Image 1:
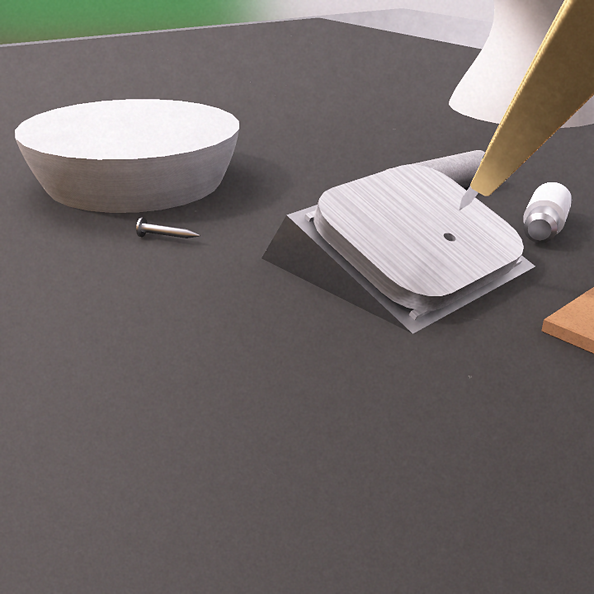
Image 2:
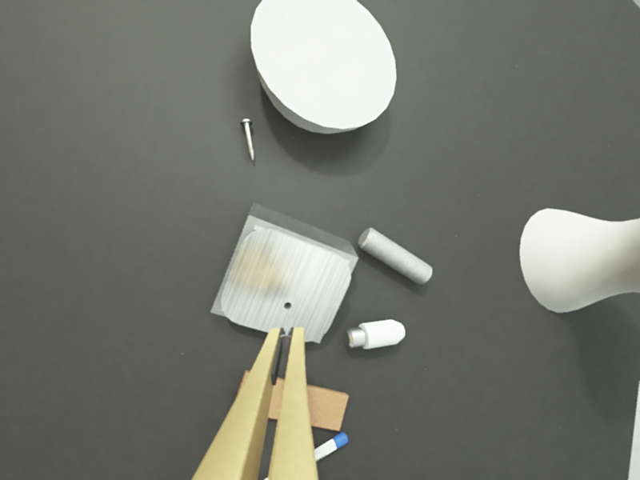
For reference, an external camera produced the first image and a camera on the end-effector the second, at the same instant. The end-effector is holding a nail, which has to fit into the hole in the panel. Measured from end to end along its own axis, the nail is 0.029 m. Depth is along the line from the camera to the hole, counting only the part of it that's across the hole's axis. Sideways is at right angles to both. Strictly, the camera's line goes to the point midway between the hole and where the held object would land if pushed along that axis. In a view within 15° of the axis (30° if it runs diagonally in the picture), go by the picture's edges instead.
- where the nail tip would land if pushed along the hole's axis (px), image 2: (289, 303)
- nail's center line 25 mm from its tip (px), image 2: (286, 337)
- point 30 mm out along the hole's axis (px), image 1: (480, 177)
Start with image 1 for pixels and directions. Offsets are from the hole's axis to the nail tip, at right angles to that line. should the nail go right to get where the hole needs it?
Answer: yes
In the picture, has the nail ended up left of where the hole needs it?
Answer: Yes
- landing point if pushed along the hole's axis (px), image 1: (446, 234)
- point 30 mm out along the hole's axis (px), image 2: (292, 327)
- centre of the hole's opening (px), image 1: (449, 237)
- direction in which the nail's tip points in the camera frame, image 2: [0.00, -0.33, 0.94]
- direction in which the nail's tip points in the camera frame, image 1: [-0.26, 0.52, 0.82]
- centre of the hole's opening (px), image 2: (287, 305)
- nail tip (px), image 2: (291, 312)
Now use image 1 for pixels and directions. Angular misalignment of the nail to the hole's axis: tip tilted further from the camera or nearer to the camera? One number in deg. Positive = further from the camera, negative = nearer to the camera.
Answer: 12
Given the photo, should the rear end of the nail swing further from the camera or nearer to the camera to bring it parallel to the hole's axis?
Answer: further
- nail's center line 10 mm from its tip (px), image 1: (471, 193)
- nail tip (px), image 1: (459, 209)
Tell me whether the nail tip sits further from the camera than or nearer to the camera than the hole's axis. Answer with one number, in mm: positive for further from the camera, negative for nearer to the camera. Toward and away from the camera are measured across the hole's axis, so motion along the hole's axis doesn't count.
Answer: 0.9
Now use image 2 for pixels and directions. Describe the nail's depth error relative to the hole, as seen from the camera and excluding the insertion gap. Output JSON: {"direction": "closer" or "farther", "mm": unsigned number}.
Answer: {"direction": "closer", "mm": 1.4}
